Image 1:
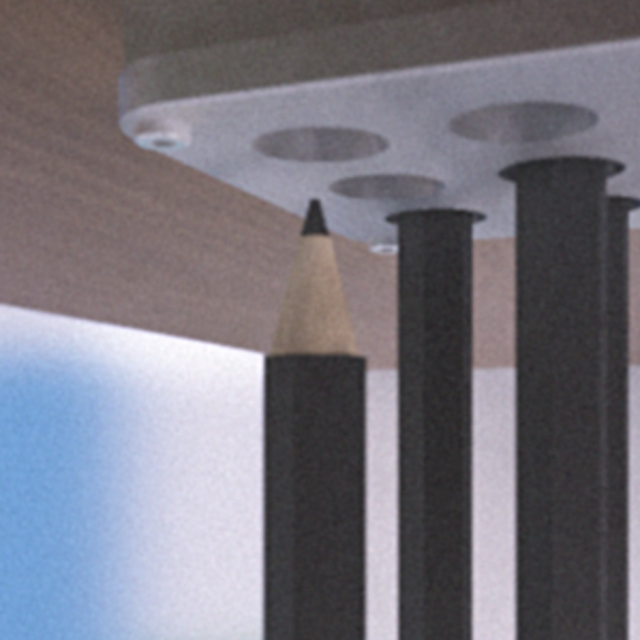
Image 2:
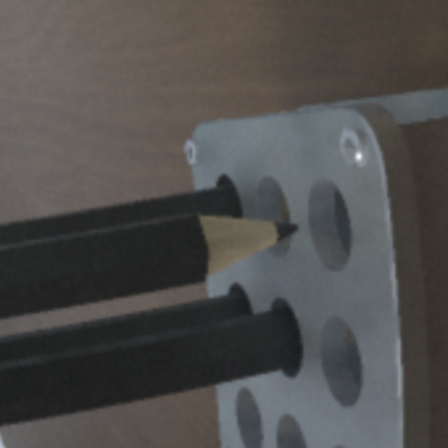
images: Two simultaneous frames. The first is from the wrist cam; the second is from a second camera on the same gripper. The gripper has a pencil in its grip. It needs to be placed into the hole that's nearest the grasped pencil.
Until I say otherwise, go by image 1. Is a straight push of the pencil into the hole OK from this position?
Yes. It's lined up and straight, so push it straight in.
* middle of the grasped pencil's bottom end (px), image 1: (314, 199)
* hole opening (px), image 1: (320, 145)
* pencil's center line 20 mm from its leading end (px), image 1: (314, 394)
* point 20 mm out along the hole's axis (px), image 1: (320, 340)
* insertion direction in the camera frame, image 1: [0.00, -1.00, 0.00]
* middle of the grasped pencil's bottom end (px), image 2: (296, 227)
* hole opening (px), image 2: (328, 224)
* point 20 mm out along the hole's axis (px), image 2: (206, 248)
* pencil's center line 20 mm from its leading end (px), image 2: (171, 251)
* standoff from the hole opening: 5.5 mm
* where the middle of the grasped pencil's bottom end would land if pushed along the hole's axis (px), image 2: (329, 221)
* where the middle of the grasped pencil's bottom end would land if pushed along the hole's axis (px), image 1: (314, 145)

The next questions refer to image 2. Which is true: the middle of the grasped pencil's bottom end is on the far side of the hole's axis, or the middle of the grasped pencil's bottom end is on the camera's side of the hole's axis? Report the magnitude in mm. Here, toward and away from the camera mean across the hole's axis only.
0.4 mm to the camera's side
